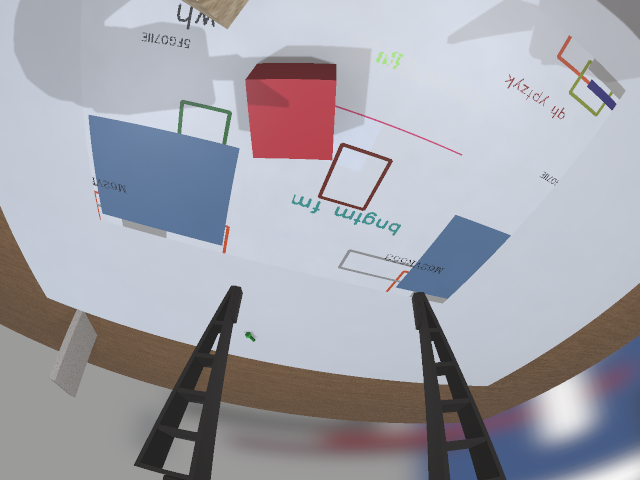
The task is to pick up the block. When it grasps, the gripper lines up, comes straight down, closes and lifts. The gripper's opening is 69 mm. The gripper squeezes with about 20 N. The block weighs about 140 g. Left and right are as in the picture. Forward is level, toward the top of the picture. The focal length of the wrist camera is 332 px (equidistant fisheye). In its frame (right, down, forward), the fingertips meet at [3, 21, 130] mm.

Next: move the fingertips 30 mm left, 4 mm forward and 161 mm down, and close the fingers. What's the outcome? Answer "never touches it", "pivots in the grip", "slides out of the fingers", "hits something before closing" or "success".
success

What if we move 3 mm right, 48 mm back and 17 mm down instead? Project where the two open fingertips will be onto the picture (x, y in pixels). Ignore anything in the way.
[268, 314] and [393, 318]

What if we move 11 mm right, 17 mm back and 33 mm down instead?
[282, 257] and [418, 261]
